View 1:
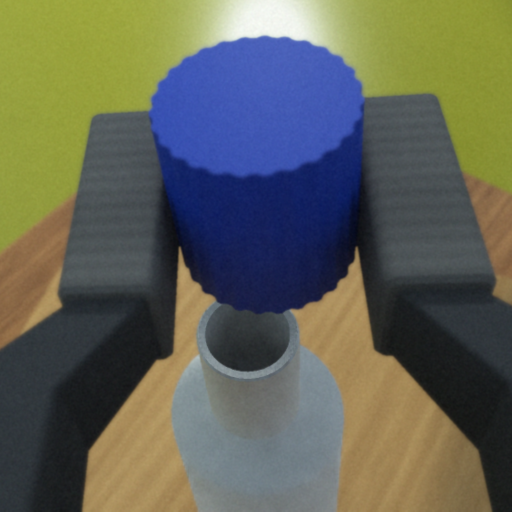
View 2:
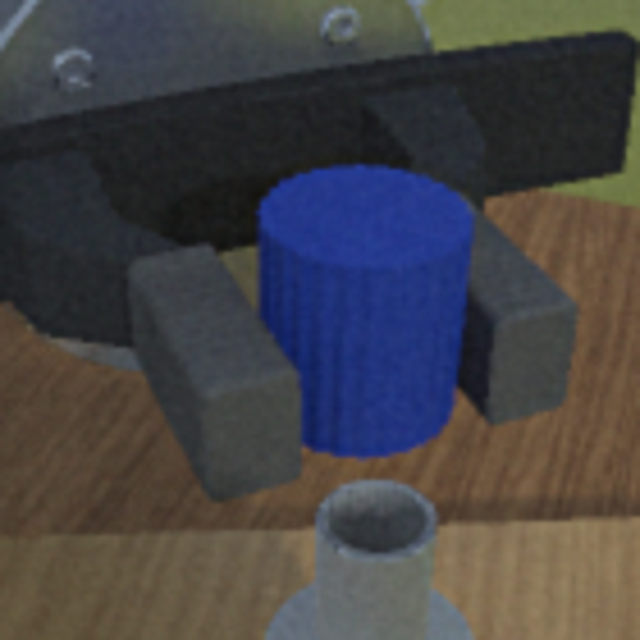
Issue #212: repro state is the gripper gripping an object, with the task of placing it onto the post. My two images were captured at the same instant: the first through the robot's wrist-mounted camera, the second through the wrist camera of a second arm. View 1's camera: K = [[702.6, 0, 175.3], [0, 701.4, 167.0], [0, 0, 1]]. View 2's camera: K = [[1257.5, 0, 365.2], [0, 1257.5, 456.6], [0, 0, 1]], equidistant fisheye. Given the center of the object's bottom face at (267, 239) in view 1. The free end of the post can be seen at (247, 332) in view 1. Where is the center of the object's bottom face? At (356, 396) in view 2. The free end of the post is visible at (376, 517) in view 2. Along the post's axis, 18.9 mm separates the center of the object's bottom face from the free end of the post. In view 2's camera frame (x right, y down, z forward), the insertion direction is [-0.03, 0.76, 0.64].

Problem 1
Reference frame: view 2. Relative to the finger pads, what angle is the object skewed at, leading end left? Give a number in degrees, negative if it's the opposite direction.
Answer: +2
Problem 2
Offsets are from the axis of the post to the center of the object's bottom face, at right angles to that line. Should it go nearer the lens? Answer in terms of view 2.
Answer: No
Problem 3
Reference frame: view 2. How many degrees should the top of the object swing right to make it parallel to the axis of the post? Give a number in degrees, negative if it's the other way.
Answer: -1
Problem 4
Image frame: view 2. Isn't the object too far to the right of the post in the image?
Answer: No
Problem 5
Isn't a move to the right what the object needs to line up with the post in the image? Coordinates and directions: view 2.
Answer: Yes
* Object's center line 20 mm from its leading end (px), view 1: (254, 109)
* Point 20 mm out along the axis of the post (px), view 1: (236, 240)
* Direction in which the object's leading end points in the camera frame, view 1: [0.15, 0.69, 0.71]
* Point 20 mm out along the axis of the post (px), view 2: (384, 375)
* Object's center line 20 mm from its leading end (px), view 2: (366, 225)
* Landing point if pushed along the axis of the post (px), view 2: (351, 530)
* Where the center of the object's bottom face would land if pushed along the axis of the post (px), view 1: (273, 326)
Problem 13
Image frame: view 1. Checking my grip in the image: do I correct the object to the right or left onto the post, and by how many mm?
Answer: Left, 3.5 mm
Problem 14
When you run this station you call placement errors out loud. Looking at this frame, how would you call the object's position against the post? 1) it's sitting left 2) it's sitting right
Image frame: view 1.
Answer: 2
